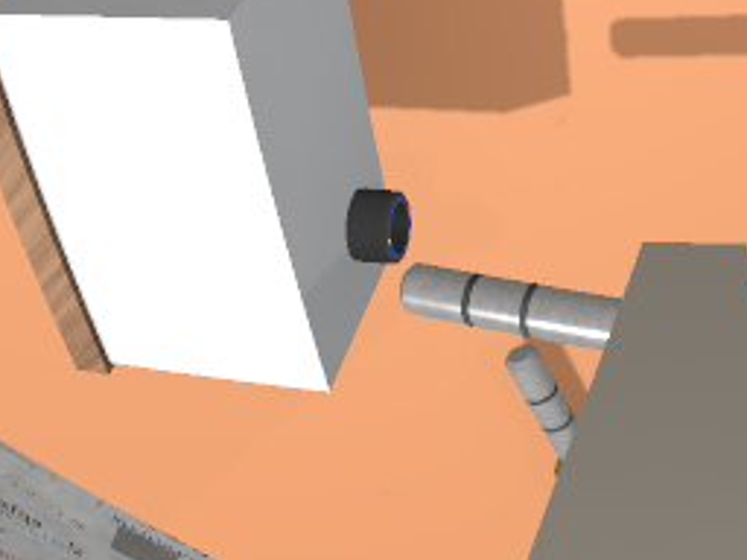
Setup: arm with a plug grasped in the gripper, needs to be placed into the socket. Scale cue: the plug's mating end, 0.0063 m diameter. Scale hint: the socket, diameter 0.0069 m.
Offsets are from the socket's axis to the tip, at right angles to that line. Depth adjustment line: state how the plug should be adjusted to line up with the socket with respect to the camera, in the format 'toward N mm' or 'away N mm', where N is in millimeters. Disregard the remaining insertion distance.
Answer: away 7.5 mm
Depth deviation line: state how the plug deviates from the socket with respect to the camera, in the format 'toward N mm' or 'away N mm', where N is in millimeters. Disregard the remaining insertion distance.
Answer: toward 7.5 mm
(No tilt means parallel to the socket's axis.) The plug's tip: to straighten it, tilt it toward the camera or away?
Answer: Toward, by 10°.
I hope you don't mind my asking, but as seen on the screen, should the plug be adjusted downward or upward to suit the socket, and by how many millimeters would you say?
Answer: Upward, 7.3 mm
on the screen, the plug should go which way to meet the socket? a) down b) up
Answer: b
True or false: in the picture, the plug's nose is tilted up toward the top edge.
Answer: True
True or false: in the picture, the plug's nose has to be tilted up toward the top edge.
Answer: False
